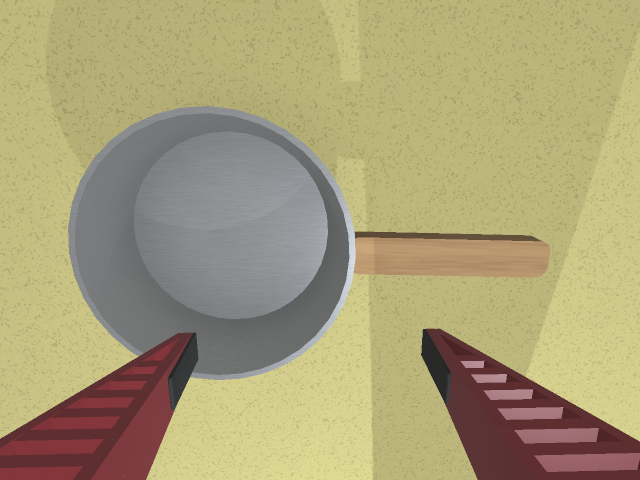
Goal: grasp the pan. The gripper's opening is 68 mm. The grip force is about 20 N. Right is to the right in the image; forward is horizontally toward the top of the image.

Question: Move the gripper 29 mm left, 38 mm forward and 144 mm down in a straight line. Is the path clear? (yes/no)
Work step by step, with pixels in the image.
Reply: Path of the gripper's tip: (310, 344) to (261, 170)
Height above the table: 170 mm to 25 mm
After 116 mm, a finger hits the pan at (332, 192).
Answer: no
